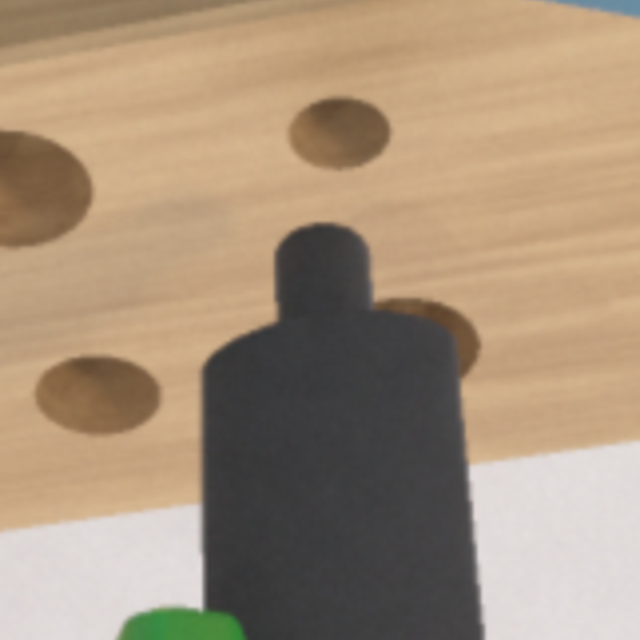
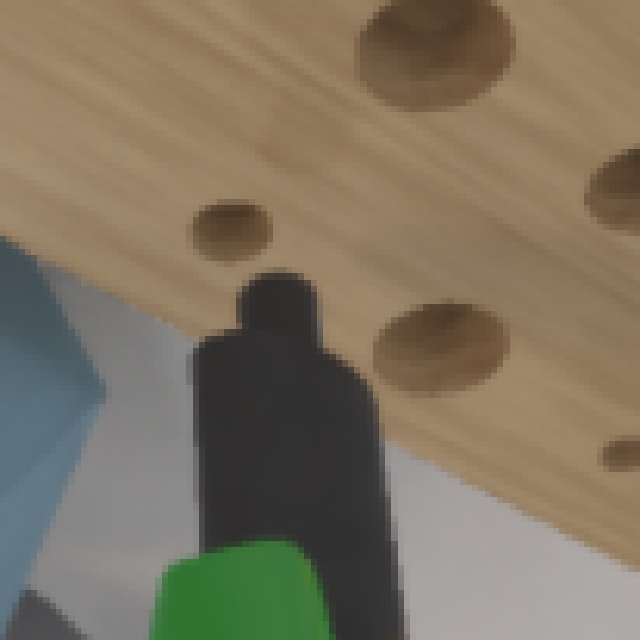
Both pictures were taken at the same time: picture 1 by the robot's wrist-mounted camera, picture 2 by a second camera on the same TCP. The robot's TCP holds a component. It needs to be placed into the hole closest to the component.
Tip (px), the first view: [322, 253]
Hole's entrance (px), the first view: [339, 134]
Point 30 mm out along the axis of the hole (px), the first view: [357, 505]
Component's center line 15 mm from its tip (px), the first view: [331, 439]
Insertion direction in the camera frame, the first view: [0.01, -0.76, 0.65]
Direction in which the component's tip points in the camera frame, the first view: [0.00, -0.76, 0.65]
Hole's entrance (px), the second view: [231, 232]
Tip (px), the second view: [277, 298]
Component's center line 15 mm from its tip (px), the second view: [291, 450]
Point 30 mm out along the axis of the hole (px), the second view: [254, 539]
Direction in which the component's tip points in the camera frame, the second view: [-0.02, -0.73, 0.68]
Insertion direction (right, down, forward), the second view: [-0.02, -0.74, 0.67]
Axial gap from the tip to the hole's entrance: 8.0 mm
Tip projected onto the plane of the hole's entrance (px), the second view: [270, 224]
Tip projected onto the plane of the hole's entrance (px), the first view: [318, 164]
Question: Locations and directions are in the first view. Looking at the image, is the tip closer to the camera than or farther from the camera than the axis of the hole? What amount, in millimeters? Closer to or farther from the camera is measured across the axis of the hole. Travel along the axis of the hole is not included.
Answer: 2.7 mm farther
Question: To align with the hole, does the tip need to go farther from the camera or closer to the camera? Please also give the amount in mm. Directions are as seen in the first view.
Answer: 2.7 mm closer
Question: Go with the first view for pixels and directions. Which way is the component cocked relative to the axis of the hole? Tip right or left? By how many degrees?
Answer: 1 deg left
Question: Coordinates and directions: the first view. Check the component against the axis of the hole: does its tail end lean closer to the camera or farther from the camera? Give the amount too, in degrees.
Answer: 0 deg
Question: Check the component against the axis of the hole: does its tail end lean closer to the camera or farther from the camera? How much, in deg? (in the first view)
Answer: 0 deg
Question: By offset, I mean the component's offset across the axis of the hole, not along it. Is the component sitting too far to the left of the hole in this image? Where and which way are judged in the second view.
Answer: No
